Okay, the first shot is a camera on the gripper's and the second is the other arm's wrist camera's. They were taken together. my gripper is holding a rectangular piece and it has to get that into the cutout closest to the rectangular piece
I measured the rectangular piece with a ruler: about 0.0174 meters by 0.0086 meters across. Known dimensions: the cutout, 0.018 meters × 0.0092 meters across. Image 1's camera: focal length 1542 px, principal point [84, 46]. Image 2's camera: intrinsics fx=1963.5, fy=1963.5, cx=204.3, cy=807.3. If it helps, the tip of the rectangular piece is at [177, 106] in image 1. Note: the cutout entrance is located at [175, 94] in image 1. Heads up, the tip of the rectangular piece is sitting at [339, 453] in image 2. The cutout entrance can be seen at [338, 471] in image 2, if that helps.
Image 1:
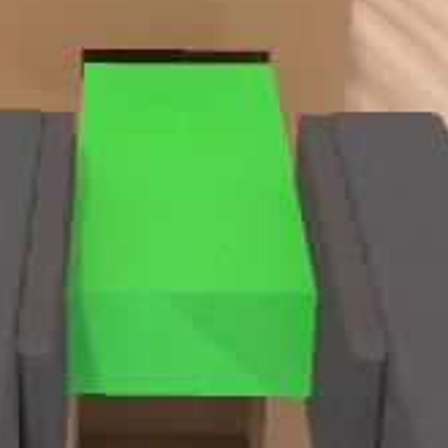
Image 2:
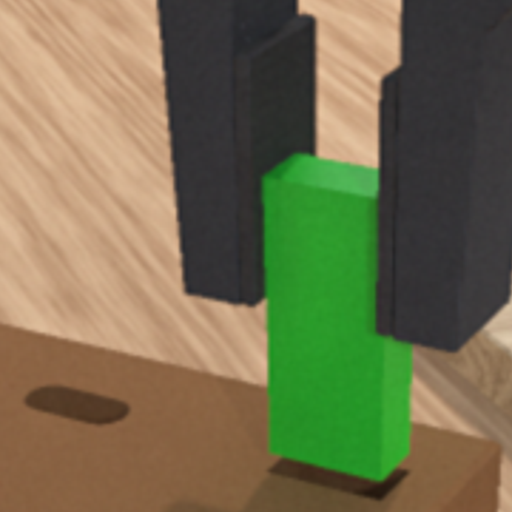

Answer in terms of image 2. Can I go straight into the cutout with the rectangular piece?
Yes. It's lined up and straight, so guide it straight in.
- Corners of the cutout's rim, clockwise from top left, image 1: [81, 49], [270, 50], [266, 138], [82, 136]
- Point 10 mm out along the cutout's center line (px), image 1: [177, 140]
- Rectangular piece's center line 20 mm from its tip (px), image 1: [182, 210]
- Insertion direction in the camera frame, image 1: [0.03, -0.39, 0.92]
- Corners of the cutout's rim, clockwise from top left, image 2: [266, 471], [297, 442], [411, 471], [381, 501]
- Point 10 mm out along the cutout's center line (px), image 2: [338, 406]
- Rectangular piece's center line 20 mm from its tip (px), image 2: [339, 319]
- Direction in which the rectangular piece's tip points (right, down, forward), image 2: [0.04, 0.77, 0.63]
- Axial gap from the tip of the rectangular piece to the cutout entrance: 3 mm
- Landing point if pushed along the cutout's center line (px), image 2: [339, 471]
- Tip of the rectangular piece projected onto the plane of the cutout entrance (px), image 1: [176, 93]
